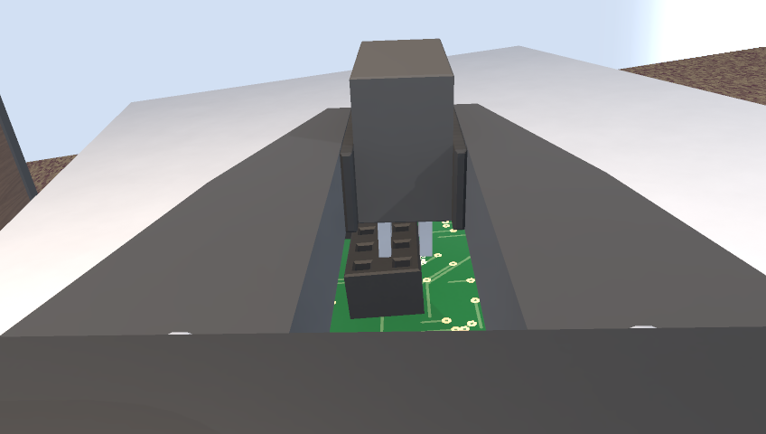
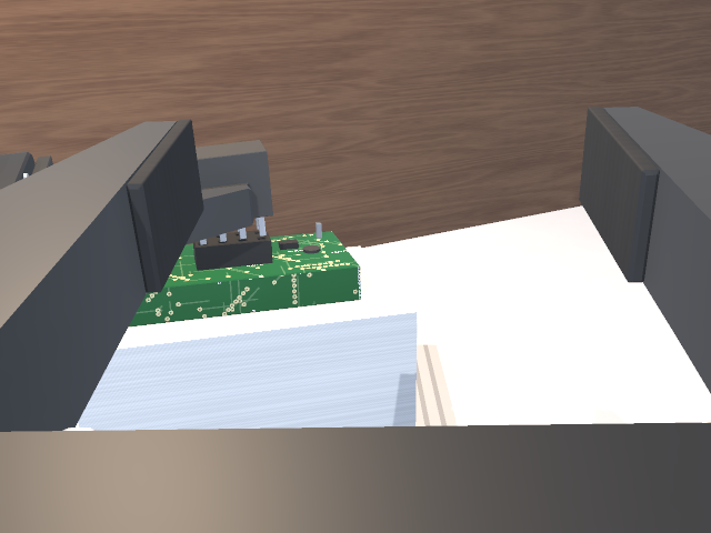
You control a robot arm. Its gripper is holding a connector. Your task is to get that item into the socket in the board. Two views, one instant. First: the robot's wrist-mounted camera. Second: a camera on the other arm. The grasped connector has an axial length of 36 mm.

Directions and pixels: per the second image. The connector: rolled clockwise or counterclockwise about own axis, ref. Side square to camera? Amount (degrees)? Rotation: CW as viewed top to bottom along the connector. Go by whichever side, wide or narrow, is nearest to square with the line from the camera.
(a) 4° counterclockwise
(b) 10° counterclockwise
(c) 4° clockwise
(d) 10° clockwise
a
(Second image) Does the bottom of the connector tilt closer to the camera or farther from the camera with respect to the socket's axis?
Farther
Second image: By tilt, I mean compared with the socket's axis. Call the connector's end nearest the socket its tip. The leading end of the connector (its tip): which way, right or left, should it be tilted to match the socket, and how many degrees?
Left, 3°
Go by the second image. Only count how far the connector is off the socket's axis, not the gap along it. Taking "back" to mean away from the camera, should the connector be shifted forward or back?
back
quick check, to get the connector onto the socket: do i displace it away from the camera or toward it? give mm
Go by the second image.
away from the camera, 5 mm
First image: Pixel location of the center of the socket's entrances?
(383, 236)
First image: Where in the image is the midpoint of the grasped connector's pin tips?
(404, 224)
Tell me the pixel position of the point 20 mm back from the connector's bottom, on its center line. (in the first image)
(402, 136)
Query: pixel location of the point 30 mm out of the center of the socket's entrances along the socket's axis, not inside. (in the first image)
(367, 101)
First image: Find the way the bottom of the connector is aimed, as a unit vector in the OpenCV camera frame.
[0.04, 0.89, 0.45]
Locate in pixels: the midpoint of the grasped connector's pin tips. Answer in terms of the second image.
(232, 235)
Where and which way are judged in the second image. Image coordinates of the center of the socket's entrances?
(231, 237)
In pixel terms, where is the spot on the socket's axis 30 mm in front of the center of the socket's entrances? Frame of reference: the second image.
(226, 166)
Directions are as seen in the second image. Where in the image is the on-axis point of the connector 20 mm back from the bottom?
(226, 189)
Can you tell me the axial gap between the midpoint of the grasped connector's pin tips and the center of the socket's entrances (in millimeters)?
3
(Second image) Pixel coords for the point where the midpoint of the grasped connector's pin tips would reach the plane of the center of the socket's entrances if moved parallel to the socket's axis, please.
(232, 241)
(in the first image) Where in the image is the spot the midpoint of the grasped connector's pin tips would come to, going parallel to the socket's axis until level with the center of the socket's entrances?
(405, 235)
